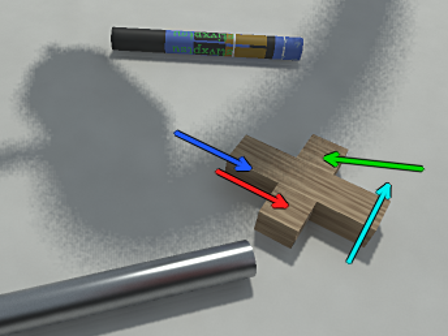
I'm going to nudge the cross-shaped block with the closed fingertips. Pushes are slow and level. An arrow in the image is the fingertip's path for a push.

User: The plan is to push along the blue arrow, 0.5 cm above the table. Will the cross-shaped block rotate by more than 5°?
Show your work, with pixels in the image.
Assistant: The push goes from (176, 133) to (248, 168).
In the image, it goes mostly right.
The center of mass is at (302, 188). Projected to the push's height, it's at (300, 192).
The push's line passes through the center of mass.
Pushing right, through the center of mass, slides it with almost no turn.
Answer: No.
